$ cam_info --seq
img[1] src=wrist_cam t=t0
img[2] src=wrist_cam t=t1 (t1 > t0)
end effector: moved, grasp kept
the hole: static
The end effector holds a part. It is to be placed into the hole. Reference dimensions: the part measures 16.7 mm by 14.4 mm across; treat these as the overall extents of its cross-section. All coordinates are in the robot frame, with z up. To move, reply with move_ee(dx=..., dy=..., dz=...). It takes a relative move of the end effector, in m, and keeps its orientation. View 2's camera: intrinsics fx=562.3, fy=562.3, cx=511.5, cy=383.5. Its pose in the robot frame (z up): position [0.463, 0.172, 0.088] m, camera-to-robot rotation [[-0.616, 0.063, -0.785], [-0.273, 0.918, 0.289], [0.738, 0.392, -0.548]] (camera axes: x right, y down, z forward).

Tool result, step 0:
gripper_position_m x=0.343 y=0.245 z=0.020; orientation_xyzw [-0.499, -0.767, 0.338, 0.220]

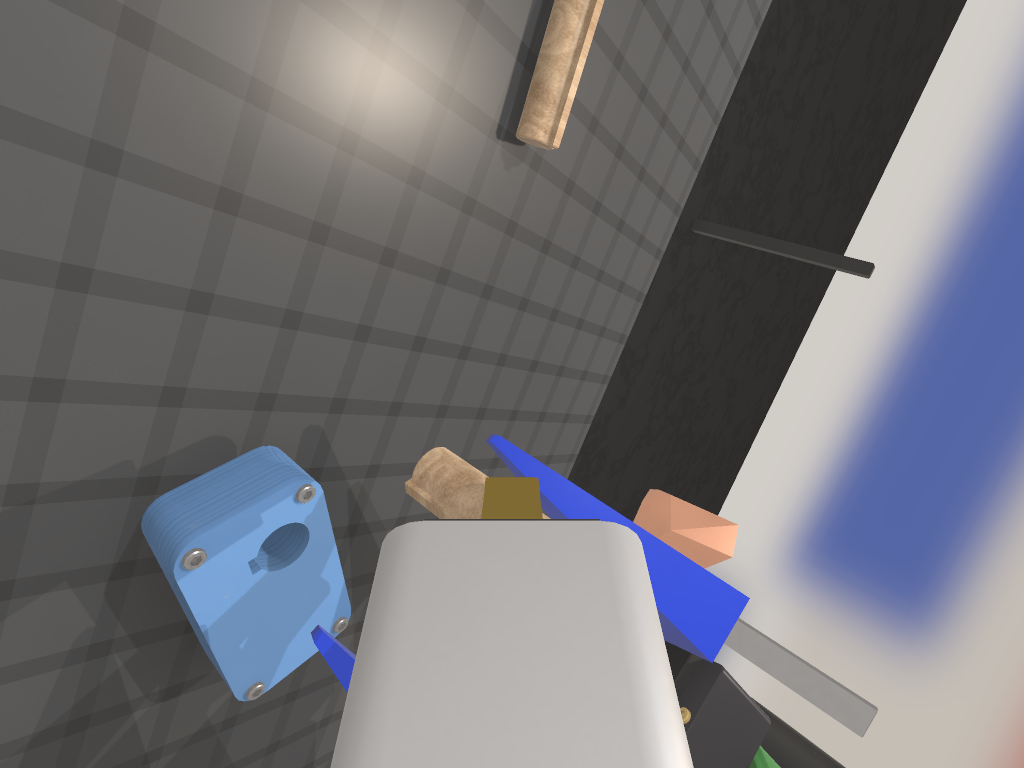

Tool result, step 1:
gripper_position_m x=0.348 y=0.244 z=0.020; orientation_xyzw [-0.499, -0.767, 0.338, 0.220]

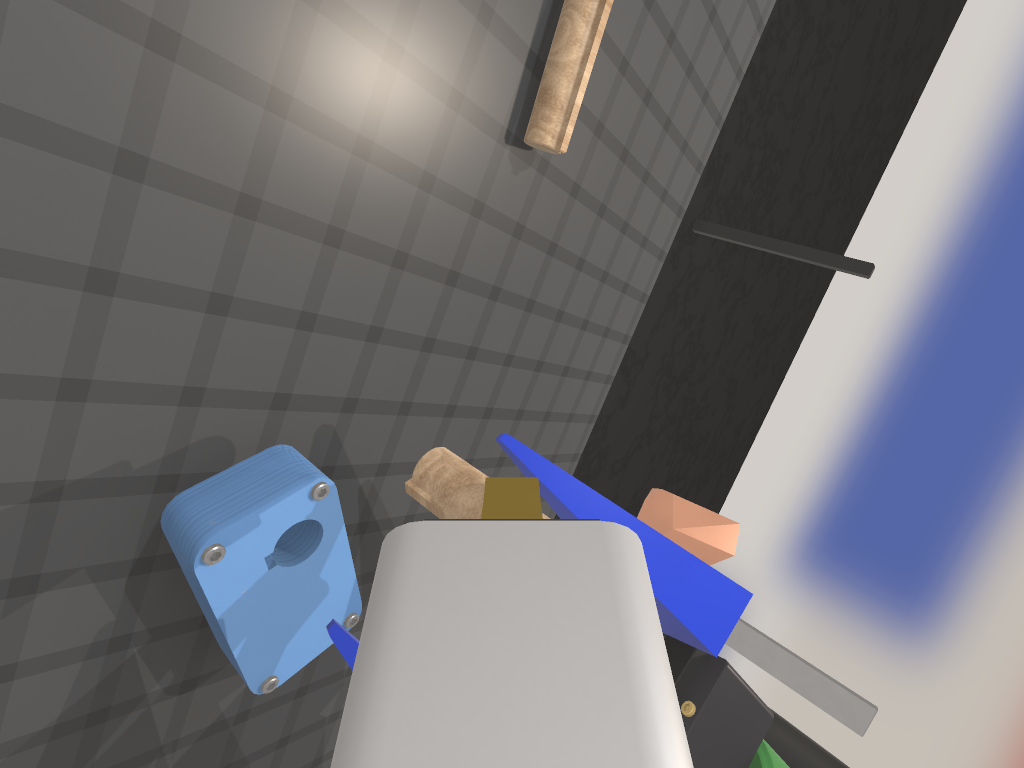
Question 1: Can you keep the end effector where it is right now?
move_ee(dx=0.000, dy=0.000, dz=0.000)
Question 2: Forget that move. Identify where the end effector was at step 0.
x=0.343 y=0.245 z=0.020
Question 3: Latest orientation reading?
[-0.499, -0.767, 0.338, 0.220]
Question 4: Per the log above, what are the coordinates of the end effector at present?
x=0.348 y=0.244 z=0.020
